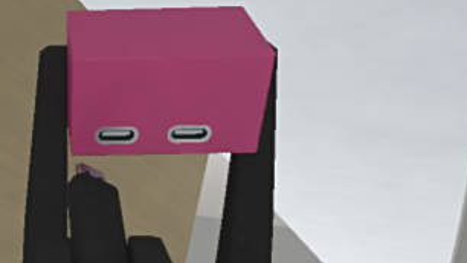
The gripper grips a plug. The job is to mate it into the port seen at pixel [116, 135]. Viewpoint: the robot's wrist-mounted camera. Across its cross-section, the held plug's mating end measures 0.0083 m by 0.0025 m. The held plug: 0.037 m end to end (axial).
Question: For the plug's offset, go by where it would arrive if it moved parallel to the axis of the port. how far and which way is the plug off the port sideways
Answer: 7.6 mm left
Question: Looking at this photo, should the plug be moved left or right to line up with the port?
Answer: It should be moved right.
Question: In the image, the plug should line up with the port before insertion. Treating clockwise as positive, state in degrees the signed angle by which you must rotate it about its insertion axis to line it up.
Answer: -30.9°
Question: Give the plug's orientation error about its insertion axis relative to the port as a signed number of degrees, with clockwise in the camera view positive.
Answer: 30.9°
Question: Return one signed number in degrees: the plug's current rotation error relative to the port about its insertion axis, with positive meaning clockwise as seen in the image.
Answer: 30.9
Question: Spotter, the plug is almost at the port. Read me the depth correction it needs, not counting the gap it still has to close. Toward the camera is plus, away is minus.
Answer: +7.8 mm
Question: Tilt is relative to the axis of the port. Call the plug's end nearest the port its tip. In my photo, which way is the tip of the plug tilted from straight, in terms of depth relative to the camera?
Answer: Toward the camera
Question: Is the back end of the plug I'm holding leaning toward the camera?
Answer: No.
